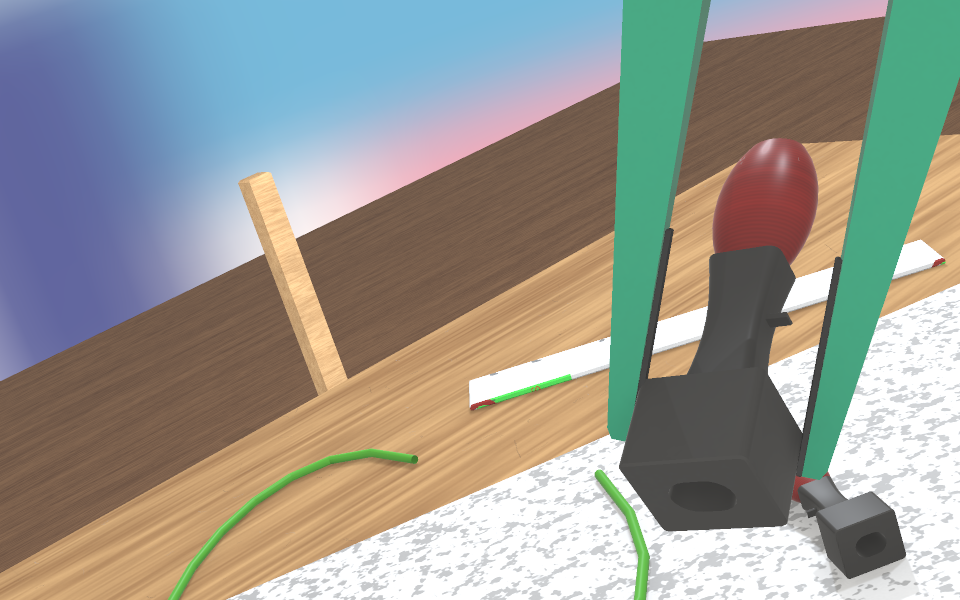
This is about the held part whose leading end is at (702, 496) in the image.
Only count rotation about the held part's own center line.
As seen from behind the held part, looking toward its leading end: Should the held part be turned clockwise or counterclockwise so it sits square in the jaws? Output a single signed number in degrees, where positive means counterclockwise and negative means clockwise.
+27.6
